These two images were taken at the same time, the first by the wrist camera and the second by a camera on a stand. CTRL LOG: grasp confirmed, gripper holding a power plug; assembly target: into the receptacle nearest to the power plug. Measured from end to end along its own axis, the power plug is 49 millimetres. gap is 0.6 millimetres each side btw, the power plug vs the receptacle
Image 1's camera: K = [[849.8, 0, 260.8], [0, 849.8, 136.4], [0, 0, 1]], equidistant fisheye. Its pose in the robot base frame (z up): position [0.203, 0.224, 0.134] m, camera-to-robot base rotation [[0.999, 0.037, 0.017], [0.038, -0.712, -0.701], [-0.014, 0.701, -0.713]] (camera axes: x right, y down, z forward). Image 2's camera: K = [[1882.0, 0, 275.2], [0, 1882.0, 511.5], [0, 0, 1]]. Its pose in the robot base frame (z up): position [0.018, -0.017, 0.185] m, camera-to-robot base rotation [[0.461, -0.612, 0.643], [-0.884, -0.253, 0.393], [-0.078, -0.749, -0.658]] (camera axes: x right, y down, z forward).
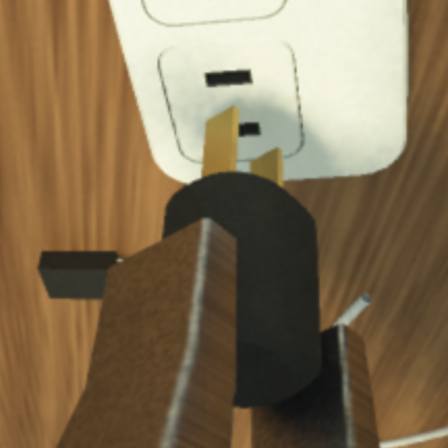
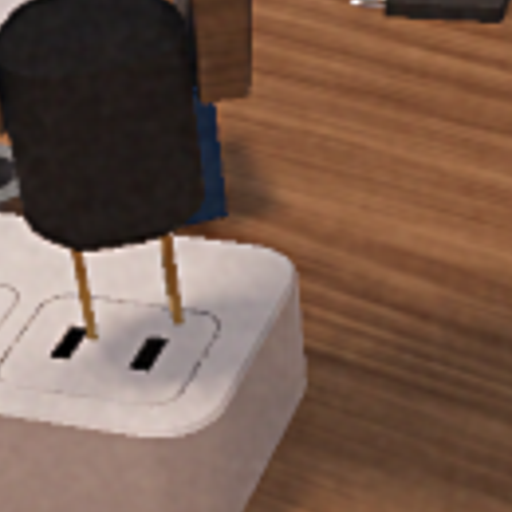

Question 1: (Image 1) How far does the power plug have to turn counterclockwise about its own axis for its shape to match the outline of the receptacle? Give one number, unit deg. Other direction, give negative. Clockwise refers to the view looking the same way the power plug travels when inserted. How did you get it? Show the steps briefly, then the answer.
Across its tip, its midline runs from (231, 142) to (258, 127)
Matched to the receptacle, that would run from (227, 136) to (262, 133)
So it's rolled about 31° counterclockwise
So: -31
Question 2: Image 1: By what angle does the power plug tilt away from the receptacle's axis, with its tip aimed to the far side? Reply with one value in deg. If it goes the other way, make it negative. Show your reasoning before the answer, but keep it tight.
Tip at (244, 134)
30 mm back along its center line: (239, 270)
If it were straight, that would be at (239, 270)
The difference has a component of 0.2 px to the near side
At about 3.81 px/mm, that's 0.2 / 3.81 = 0.1 mm
Its rear end leans asin(0.1 / 30) = 0° that way
So: 0
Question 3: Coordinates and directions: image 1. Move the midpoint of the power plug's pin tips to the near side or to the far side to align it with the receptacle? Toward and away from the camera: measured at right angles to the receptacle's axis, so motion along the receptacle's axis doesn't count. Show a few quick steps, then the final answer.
Image 1: tip at (244, 134), receptacle at (233, 104)
Image 2: tip at (133, 322), receptacle at (108, 347)
Let g be the gap along the axis, d the offset away from image 1's camera, and s the offset to the right in image 1
s ≈ 2.3 mm
In image 1 it looks 5.3 mm out along the axis: 0.68 g + 0.74 d - 0.01 s = 5.3
In image 2 it looks 3.1 mm out along the axis: 0.81 g - 0.36 d + 0.46 s = 3.1
Solving: g = 4.1 mm, d = 3.5 mm
So: near side
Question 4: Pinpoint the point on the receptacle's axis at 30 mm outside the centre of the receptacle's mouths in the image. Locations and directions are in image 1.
(226, 235)
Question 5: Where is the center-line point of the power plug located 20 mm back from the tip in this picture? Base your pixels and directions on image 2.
(114, 205)
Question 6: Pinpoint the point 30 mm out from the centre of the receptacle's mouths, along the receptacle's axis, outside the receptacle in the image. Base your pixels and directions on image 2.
(79, 171)
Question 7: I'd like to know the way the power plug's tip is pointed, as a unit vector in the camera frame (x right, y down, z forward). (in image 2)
[0.08, 0.75, 0.66]
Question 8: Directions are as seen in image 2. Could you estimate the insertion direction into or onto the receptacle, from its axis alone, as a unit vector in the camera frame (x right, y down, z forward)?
[0.08, 0.75, 0.66]
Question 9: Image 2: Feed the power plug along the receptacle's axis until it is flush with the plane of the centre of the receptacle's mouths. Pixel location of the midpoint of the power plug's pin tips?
(136, 344)
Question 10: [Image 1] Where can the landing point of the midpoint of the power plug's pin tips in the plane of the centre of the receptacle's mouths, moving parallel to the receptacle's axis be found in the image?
(245, 119)
